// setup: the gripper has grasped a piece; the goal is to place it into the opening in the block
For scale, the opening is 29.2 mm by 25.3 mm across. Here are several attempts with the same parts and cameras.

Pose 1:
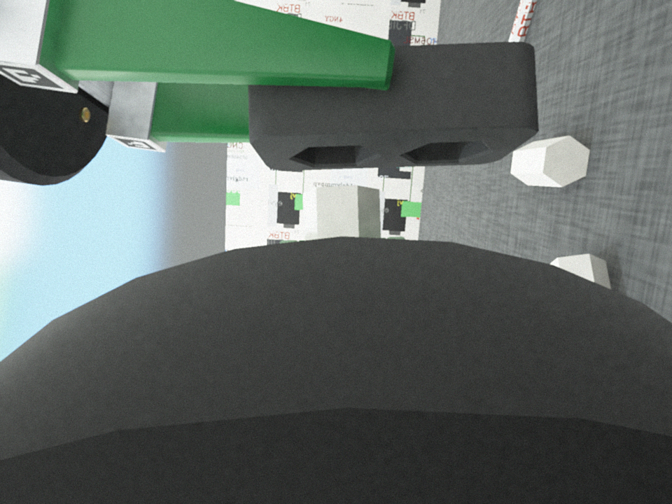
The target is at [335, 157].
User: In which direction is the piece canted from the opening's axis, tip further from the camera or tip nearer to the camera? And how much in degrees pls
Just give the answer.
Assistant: nearer, 2°
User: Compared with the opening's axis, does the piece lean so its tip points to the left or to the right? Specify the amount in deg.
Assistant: 0°
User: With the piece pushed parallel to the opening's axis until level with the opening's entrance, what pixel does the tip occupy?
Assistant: [339, 154]
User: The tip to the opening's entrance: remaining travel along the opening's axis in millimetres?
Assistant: 12 mm

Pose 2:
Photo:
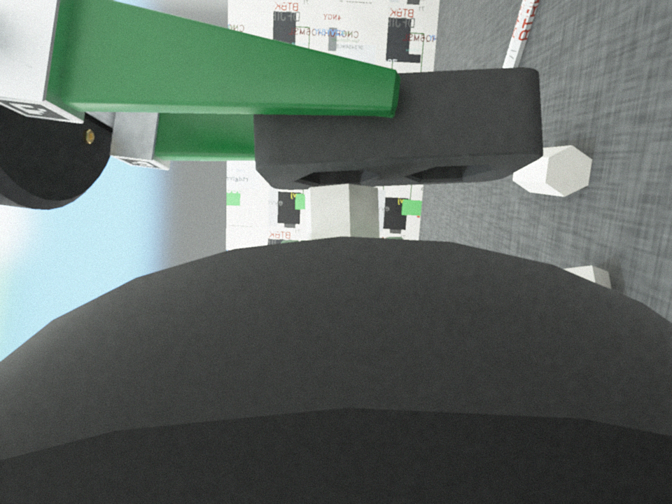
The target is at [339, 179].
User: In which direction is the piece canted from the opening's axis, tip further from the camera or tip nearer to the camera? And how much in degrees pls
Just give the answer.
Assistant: 0°
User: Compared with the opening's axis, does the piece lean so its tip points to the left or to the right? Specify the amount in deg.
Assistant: right, 1°
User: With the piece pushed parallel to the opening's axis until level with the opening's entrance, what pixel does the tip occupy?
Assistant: [340, 177]
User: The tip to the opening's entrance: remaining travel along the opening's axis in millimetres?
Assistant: 5 mm

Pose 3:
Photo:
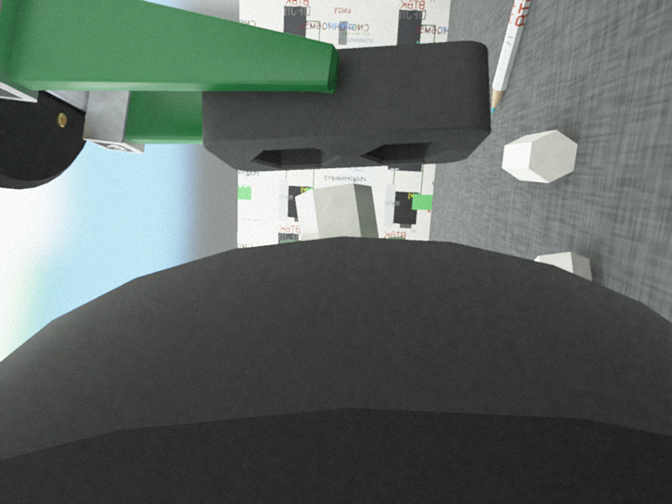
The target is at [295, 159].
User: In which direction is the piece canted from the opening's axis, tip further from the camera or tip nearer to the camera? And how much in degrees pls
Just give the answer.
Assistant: 0°
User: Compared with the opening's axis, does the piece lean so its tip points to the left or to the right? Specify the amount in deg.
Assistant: left, 6°
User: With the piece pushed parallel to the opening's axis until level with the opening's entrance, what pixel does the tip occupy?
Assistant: [332, 154]
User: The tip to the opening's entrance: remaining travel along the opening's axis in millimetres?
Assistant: 12 mm

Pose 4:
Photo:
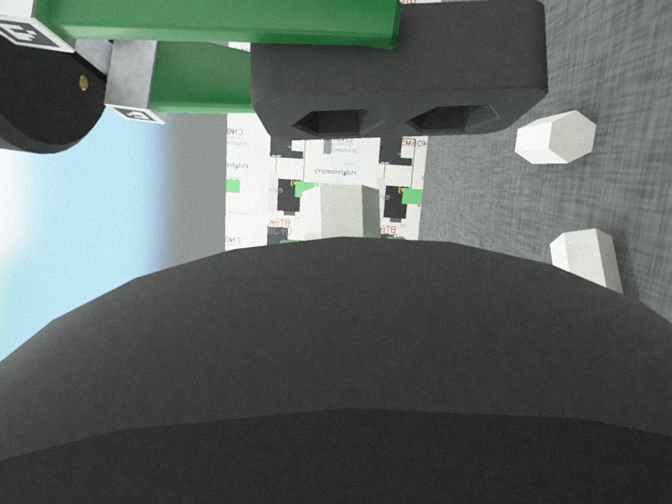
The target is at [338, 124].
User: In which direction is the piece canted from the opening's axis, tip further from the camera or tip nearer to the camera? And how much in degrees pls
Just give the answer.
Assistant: 0°
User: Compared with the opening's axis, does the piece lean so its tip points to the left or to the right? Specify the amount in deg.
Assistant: 0°
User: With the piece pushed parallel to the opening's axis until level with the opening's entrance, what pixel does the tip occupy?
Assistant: [338, 124]
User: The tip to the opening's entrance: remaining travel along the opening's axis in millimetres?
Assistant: 22 mm

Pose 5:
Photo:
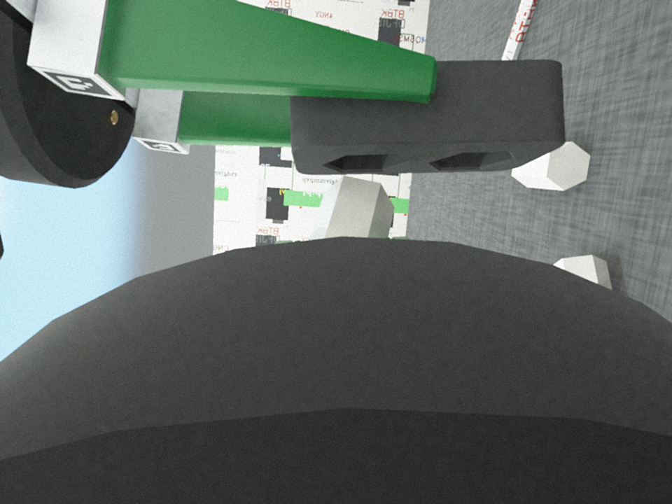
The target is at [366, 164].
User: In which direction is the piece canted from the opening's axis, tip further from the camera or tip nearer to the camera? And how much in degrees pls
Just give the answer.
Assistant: further, 33°
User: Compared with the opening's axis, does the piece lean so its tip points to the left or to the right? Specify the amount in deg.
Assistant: right, 13°
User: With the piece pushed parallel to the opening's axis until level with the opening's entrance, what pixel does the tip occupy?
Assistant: [358, 165]
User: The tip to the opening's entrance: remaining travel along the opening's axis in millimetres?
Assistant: 12 mm

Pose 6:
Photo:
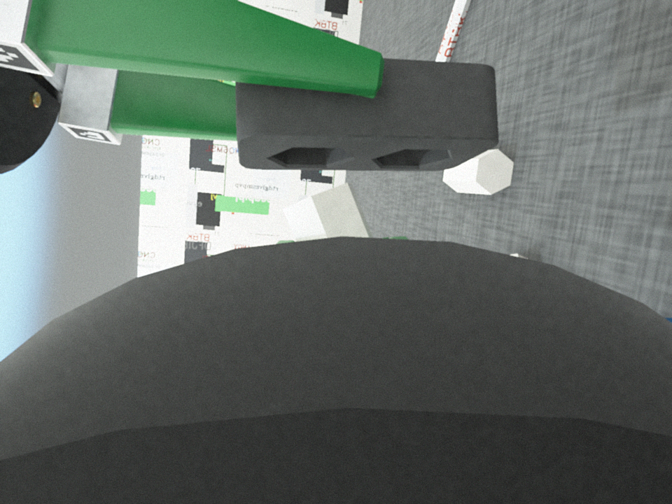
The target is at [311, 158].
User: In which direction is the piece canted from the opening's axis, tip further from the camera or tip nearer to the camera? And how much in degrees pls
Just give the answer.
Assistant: nearer, 6°
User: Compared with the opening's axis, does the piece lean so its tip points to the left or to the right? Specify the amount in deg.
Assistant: left, 20°
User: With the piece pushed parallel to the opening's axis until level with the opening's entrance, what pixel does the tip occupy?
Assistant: [316, 149]
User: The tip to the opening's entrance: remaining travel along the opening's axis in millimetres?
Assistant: 15 mm

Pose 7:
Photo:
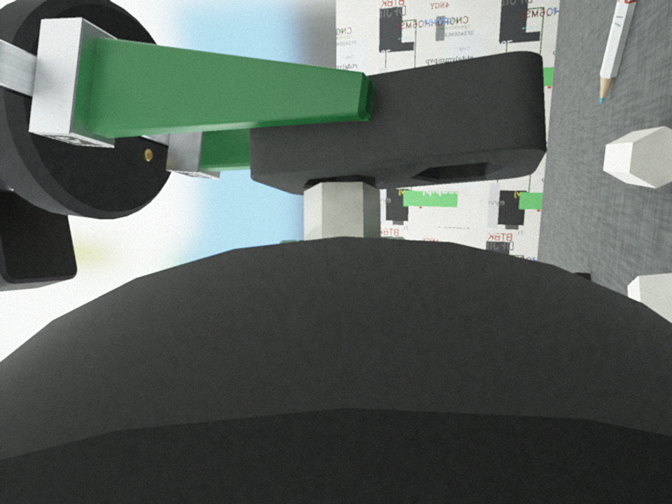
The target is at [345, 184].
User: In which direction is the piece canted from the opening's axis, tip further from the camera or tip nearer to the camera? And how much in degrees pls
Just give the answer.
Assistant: further, 5°
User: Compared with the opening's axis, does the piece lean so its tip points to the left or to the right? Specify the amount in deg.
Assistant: right, 1°
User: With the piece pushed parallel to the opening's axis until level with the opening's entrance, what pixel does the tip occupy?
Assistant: [341, 182]
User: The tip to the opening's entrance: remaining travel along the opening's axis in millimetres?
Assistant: 3 mm

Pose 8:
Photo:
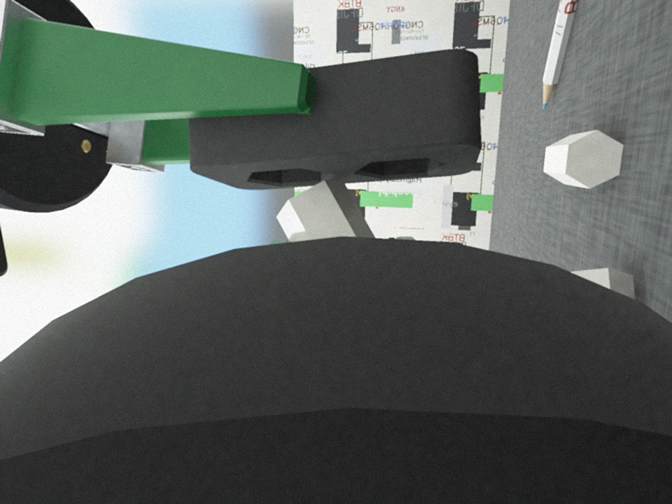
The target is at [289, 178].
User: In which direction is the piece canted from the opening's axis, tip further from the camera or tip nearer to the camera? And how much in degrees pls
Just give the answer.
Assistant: further, 9°
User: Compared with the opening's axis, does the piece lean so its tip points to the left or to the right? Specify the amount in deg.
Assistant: left, 26°
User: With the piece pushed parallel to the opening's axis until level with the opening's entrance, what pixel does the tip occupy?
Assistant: [309, 177]
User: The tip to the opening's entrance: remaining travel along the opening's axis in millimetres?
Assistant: 7 mm
